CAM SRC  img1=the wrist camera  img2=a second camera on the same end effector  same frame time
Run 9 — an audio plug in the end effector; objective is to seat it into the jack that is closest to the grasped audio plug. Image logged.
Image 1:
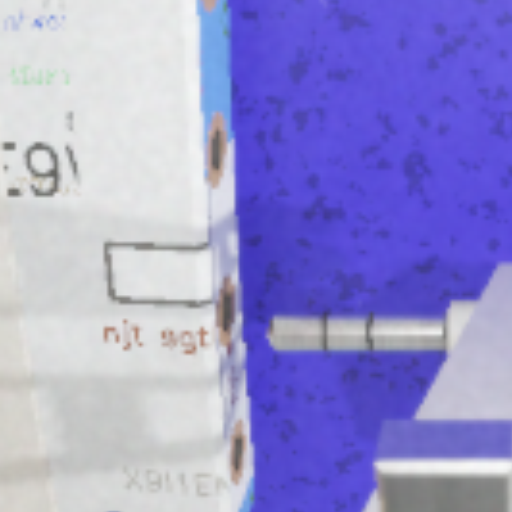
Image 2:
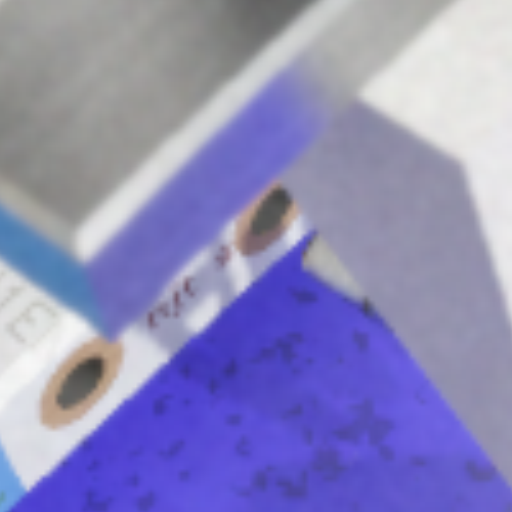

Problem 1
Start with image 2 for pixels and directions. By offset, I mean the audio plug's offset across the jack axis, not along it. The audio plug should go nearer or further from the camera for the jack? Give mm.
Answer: Further, 3.7 mm.
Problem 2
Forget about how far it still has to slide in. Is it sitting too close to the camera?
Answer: Yes
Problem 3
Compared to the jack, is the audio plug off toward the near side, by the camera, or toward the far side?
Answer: Toward the near side, 3.7 mm.
